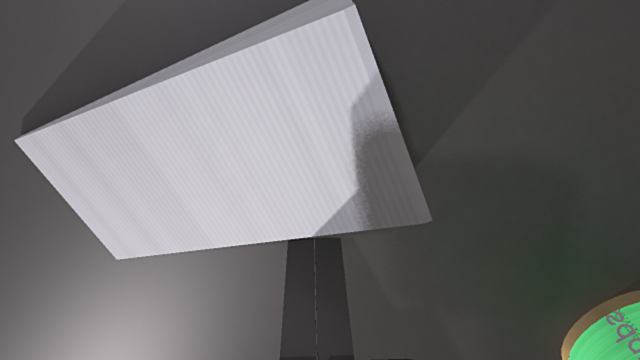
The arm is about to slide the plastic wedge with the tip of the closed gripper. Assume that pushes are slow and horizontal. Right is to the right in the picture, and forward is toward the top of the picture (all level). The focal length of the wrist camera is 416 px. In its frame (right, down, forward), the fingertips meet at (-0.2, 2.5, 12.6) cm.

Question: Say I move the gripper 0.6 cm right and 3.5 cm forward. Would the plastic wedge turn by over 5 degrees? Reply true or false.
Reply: true
